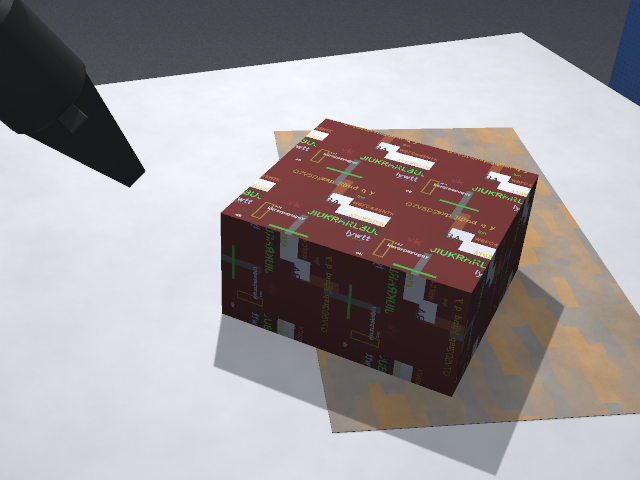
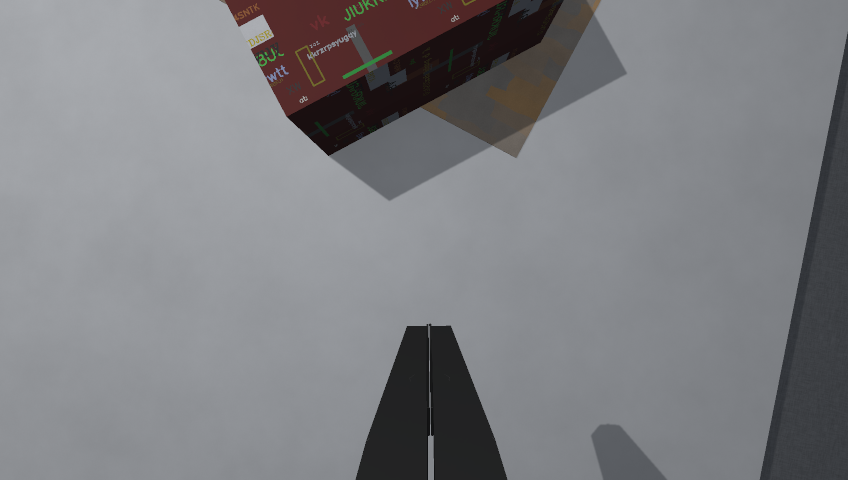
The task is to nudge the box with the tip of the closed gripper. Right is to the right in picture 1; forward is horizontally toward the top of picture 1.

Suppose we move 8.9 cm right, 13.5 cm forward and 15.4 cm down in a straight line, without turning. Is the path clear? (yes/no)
no
